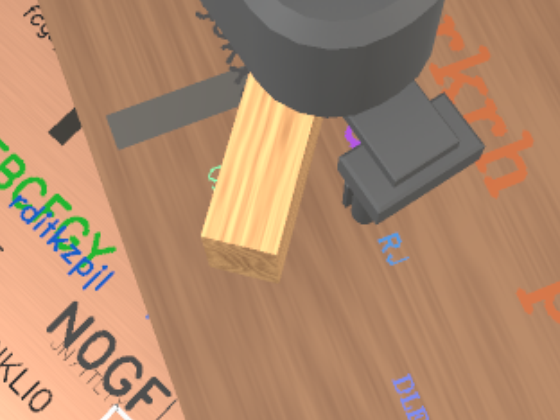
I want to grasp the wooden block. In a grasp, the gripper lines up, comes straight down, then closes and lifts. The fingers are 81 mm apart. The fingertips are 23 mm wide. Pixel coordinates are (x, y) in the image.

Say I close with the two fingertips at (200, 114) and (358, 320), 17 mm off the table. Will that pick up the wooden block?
Yes.
